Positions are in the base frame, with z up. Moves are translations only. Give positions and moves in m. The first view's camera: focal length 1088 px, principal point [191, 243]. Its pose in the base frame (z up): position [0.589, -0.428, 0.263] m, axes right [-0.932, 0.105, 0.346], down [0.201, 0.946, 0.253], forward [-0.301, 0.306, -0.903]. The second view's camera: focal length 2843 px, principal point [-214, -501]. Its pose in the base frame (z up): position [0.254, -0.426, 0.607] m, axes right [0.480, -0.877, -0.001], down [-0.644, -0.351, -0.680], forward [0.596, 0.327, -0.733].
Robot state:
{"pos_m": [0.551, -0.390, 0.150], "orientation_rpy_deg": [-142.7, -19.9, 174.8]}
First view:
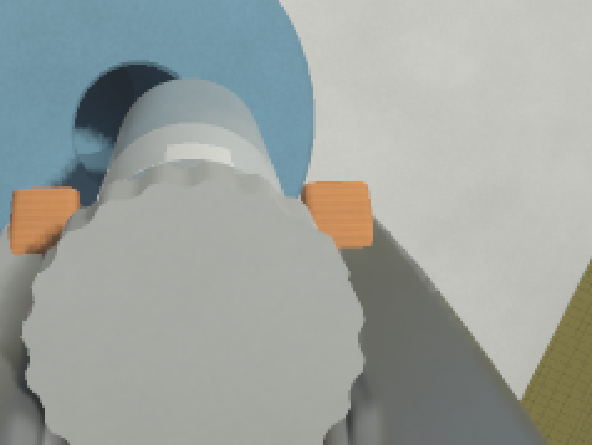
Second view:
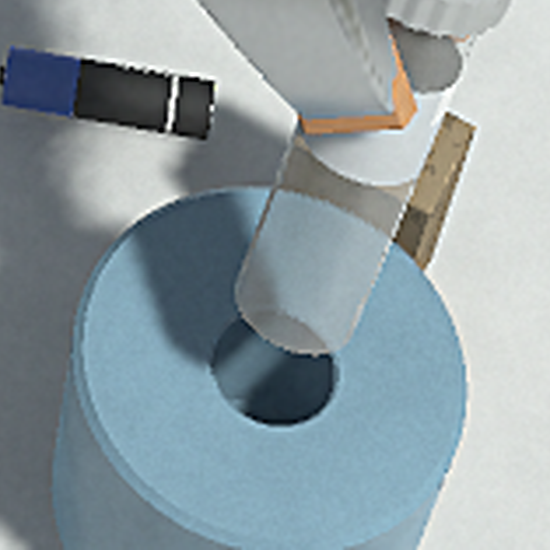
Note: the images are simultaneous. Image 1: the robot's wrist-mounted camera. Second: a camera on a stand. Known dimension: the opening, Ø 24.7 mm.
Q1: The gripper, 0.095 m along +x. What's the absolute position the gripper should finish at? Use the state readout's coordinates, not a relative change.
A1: [0.646, -0.390, 0.150]
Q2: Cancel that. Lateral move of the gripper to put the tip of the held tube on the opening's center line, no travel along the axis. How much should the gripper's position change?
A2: [0.001, 0.001, 0.000]
